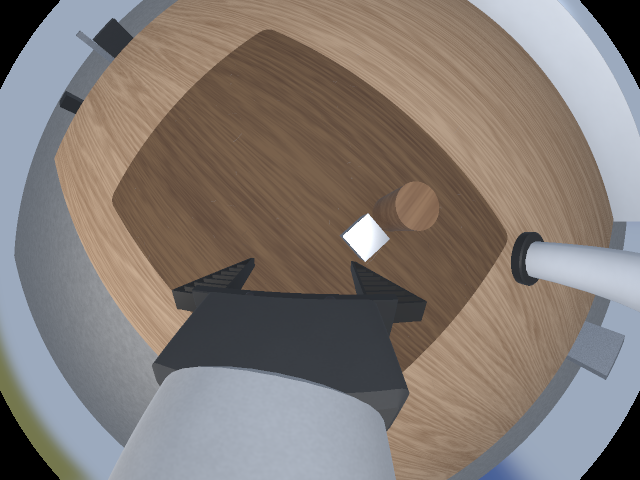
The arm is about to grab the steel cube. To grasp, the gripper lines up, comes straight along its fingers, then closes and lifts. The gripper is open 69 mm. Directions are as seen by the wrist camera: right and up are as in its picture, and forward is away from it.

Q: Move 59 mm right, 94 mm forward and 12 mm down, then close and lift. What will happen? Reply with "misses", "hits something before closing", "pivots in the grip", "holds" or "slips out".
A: misses

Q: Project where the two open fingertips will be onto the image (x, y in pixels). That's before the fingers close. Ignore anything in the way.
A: (330, 264) and (389, 265)

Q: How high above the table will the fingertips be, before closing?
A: 9 mm
